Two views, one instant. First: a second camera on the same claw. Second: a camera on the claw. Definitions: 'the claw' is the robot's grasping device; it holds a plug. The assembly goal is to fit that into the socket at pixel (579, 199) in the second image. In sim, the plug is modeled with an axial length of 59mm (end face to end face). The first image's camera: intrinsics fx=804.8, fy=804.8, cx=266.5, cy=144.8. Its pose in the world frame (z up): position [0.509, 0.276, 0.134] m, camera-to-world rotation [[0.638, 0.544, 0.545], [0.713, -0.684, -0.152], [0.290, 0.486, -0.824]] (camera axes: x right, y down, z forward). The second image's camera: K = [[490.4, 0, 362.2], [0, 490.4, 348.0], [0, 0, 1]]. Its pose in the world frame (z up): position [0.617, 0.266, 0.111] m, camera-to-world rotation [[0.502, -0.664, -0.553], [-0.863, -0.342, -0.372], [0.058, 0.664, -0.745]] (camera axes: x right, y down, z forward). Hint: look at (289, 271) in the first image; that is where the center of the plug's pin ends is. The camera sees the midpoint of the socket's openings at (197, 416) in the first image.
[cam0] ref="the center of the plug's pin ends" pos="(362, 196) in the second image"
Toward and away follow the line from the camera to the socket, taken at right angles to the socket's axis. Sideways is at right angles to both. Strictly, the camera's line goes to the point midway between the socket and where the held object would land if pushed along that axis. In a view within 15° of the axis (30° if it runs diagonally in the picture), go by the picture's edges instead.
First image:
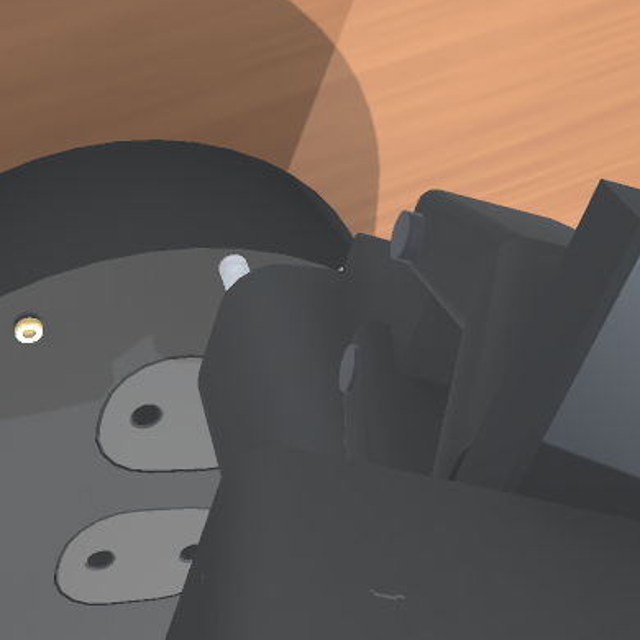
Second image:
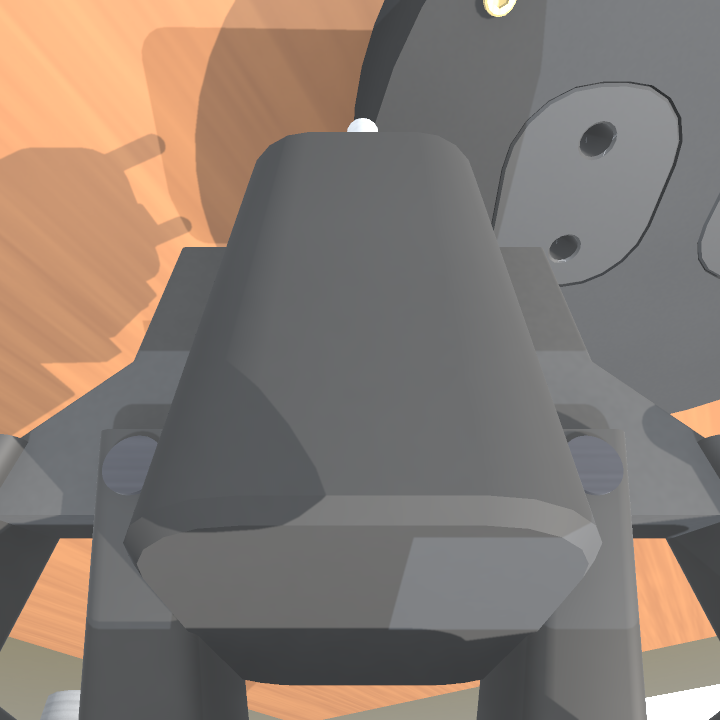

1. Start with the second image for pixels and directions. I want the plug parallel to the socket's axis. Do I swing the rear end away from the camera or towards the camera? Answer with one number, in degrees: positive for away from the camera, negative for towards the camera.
-1

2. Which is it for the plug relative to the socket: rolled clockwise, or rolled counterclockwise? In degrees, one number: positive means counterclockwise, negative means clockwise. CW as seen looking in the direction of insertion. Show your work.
Across its leading end, its midline runs from (348, 196) to (376, 196)
Matched to the socket, that would run from (348, 196) to (376, 196)
So it's rolled about 0°
Final answer: 0

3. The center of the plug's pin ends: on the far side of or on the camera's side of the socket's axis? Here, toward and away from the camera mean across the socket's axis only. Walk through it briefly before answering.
The second image: leading end at (362, 196), socket at (579, 199)
The first image: leading end at (289, 271), socket at (197, 416)
Let g be the gap along the axis, d the offset away from the second image's camera, and s the offset to the right in the second image
s ≈ -28.7 mm
In the second image it looks -21.4 mm out along the axis: 0.58 g + 0.78 d + 0.21 s = -21.4
In the first image it looks 19.8 mm across the axis (right is positive): -0.99 d + 0.12 s = 19.8
Solving: g = 5.1 mm, d = -23.5 mm
Final answer: camera's side

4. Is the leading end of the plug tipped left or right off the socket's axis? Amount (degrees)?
5 degrees right

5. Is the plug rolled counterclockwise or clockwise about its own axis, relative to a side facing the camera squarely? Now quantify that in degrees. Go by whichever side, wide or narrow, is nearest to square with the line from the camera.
0 degrees
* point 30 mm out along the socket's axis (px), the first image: (241, 570)
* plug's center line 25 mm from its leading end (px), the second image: (362, 302)
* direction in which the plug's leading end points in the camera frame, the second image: [0.00, -0.71, 0.71]
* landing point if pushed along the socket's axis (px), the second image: (360, 182)
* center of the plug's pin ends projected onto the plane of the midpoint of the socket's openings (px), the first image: (278, 251)
